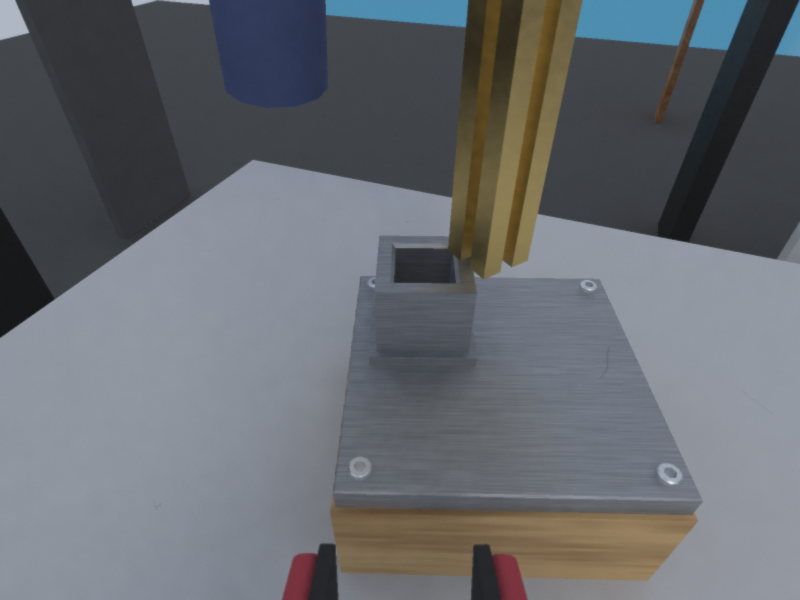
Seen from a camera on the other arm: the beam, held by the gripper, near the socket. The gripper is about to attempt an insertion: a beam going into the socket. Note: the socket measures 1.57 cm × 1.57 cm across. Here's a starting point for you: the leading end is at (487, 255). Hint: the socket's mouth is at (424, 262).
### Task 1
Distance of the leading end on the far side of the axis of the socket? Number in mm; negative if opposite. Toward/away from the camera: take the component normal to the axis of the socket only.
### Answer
5.2
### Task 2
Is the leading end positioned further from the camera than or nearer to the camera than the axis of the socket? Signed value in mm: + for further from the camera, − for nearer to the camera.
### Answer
5.2
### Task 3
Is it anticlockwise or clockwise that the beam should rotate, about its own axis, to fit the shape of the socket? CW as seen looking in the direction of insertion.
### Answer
Clockwise
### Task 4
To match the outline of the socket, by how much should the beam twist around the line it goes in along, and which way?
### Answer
Clockwise, 33°.
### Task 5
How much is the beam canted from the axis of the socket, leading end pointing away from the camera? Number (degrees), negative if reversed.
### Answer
0
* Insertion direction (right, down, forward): [0.00, 0.76, 0.65]
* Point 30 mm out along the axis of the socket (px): (429, 154)
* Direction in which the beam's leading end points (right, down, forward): [0.00, 0.76, 0.65]
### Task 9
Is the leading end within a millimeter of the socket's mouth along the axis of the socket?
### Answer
Yes
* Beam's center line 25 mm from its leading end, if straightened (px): (499, 168)
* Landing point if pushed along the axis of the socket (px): (487, 256)
